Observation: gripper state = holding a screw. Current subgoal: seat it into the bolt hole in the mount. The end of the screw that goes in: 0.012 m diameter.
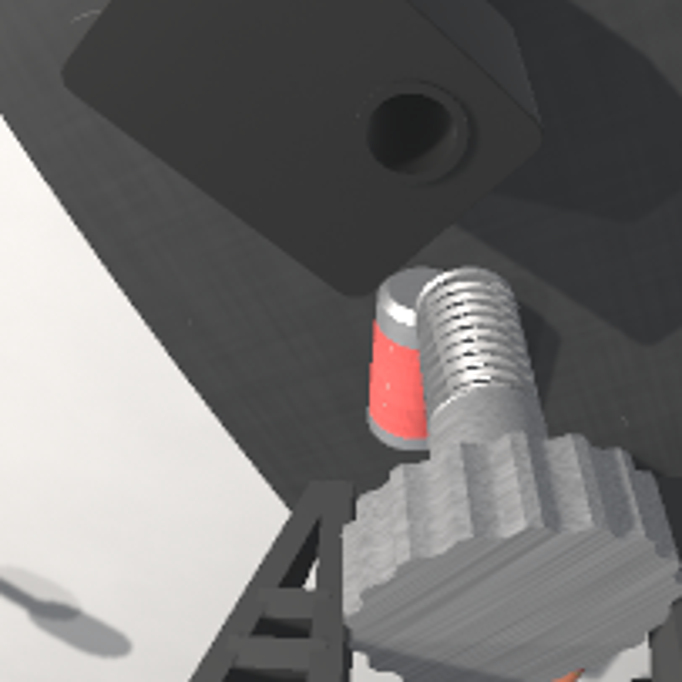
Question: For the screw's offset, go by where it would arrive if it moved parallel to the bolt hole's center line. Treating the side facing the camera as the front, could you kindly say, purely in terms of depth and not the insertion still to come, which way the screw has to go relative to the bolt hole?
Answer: Toward the front

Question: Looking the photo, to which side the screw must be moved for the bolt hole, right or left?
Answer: Left

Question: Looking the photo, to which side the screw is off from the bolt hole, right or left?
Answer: Right

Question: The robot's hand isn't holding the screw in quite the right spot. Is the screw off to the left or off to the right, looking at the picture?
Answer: It's off to the right.

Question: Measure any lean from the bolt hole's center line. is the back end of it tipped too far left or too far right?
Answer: right

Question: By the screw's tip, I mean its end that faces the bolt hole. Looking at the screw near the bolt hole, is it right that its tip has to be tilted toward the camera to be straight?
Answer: No
